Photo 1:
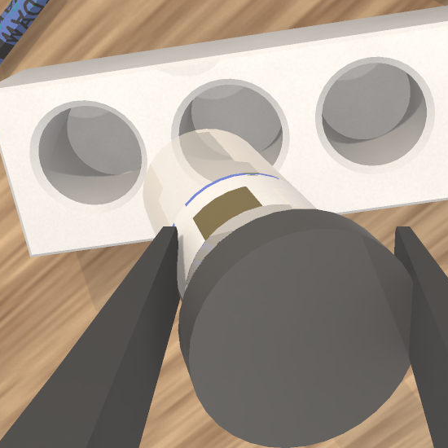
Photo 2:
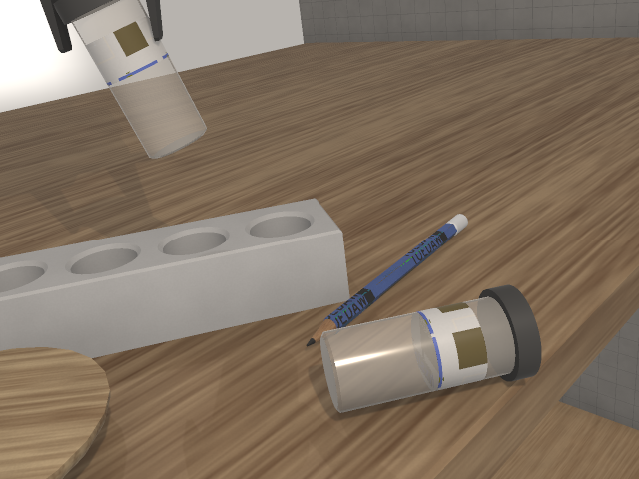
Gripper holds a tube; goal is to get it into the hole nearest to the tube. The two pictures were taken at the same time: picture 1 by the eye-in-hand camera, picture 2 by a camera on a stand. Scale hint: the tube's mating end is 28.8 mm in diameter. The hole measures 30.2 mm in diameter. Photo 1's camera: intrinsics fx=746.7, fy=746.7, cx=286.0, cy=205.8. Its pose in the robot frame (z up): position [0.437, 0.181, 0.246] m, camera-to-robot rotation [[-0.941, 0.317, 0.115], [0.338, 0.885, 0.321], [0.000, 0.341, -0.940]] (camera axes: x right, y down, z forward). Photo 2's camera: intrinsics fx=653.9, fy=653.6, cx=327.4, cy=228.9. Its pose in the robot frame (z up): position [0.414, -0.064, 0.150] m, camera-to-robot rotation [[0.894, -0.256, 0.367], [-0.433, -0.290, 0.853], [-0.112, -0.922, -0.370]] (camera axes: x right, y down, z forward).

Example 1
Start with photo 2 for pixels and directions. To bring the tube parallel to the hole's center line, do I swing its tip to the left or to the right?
Left
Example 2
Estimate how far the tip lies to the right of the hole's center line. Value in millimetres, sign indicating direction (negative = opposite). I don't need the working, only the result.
+2.2
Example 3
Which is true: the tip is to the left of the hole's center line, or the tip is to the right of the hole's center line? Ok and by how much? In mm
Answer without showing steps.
Right, 2.2 mm
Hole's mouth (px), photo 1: (230, 137)
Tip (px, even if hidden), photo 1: (205, 189)
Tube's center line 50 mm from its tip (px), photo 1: (266, 278)
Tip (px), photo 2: (178, 143)
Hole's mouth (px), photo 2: (193, 240)
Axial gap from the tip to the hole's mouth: 47.1 mm
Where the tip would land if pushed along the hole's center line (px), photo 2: (198, 239)
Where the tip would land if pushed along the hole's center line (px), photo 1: (222, 137)
